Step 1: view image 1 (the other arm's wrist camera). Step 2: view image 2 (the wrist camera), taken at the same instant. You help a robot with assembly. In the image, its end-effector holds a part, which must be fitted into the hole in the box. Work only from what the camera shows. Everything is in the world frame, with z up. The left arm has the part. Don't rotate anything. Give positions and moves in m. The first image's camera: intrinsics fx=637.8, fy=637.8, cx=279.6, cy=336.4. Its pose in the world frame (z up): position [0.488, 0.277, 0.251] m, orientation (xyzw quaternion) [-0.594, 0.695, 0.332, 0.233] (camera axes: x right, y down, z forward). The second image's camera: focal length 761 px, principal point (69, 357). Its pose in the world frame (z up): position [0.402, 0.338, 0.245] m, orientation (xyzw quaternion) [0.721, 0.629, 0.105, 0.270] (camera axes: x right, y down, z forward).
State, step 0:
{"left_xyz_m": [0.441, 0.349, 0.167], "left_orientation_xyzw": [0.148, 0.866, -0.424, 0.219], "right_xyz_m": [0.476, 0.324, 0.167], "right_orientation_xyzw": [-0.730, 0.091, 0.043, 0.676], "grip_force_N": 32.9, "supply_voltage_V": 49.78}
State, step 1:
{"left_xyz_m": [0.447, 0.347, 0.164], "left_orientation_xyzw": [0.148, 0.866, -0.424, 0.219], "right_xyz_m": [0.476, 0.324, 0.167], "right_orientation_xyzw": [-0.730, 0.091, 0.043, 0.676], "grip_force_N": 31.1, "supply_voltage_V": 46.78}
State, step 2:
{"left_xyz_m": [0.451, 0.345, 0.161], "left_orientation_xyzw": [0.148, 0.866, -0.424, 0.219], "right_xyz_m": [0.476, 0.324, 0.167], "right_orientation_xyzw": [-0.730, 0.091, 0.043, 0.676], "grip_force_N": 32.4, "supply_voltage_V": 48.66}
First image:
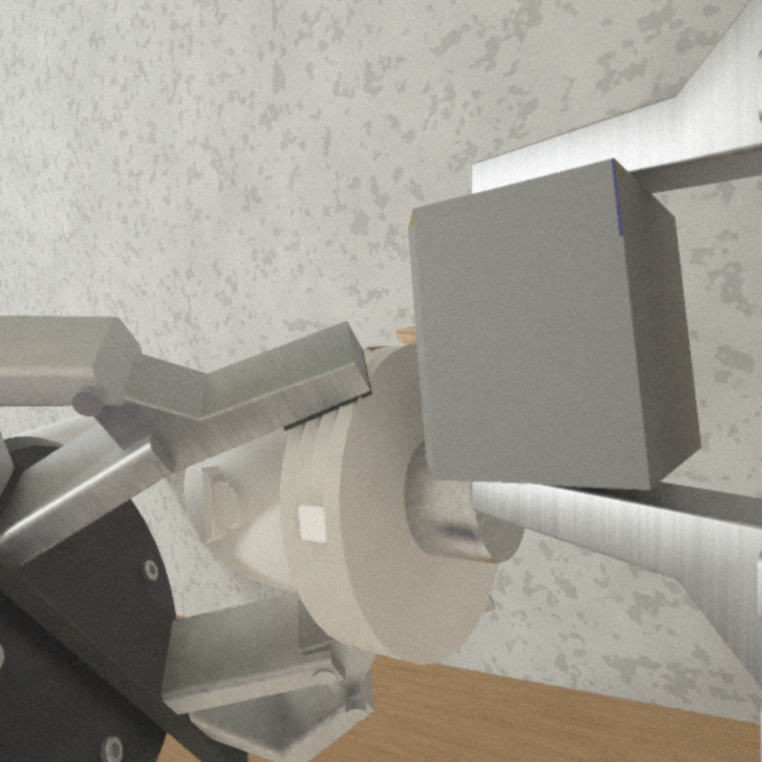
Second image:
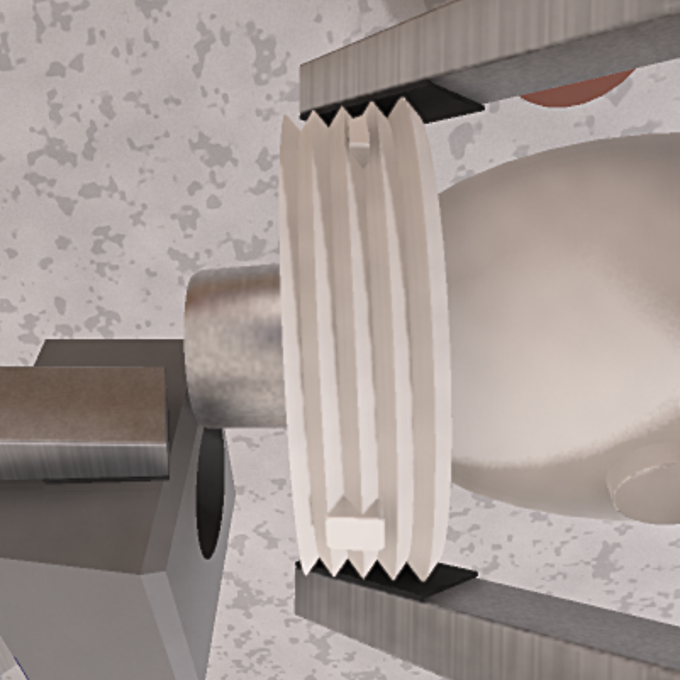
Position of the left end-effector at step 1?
[0.447, 0.347, 0.164]
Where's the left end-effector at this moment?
[0.451, 0.345, 0.161]
